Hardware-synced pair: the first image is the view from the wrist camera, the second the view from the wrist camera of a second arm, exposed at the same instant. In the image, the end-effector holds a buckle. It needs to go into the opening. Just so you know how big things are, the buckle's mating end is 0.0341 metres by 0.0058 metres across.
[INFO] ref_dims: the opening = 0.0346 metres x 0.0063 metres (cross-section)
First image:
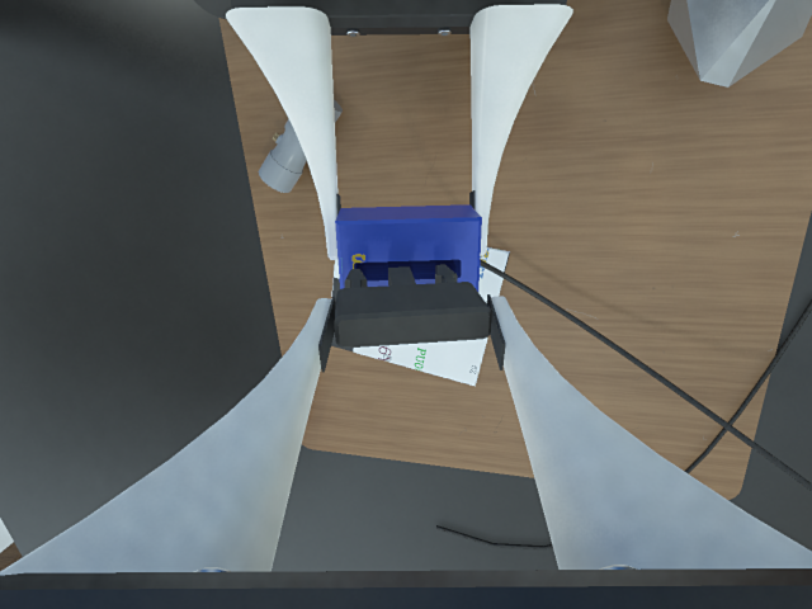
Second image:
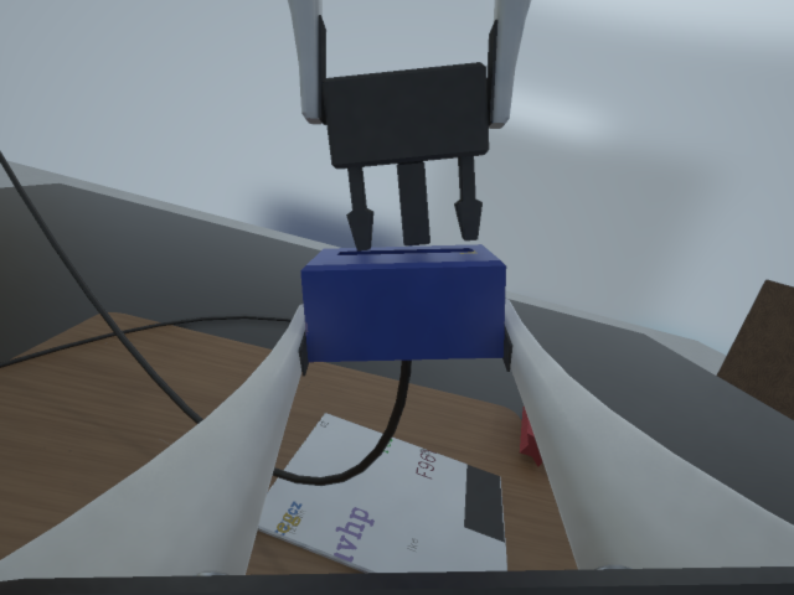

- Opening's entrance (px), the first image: (407,270)
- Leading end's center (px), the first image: (398,275)
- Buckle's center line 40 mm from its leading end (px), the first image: (414,328)
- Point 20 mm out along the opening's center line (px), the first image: (411,292)
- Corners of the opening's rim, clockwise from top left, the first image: (353,262), (461,259), (461,278), (354,281)
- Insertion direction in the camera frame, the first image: [-0.05, -0.38, 0.93]
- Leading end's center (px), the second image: (416,243)
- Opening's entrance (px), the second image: (405,251)
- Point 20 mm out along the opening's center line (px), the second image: (403,170)
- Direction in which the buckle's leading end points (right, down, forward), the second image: [0.09, 0.96, 0.26]
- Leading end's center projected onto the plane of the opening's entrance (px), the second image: (417,250)
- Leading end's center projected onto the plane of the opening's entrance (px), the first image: (398,273)

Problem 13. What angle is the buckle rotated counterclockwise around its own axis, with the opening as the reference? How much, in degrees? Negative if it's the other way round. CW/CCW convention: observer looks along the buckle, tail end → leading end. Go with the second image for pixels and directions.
0

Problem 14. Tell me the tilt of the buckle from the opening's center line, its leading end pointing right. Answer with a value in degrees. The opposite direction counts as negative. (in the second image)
+4

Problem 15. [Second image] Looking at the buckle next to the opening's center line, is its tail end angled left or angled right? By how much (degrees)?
Left, 4°

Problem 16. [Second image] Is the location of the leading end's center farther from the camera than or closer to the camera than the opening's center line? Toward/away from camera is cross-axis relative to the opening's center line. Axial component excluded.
Farther
